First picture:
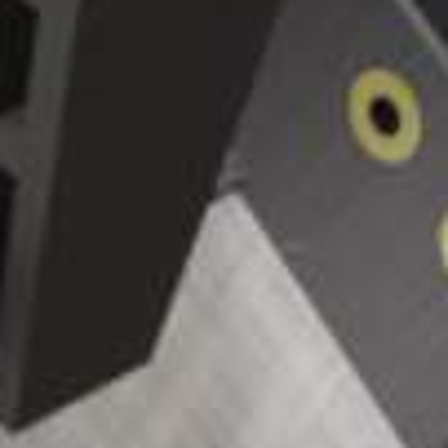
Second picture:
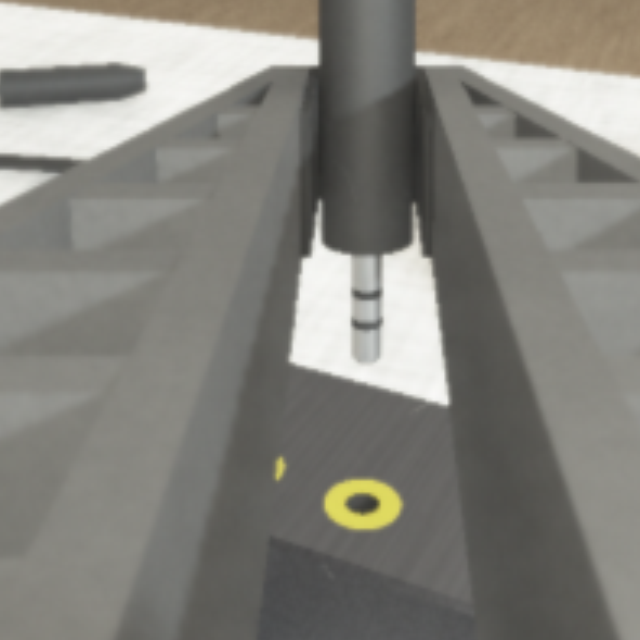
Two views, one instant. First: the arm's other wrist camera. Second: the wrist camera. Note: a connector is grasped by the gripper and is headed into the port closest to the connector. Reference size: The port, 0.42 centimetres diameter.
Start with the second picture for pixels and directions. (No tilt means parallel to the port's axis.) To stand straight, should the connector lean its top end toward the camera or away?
toward

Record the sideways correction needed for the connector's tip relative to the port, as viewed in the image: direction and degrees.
Left, 2°

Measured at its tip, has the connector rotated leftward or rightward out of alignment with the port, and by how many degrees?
Rightward, 2°

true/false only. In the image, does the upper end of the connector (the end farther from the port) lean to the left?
true
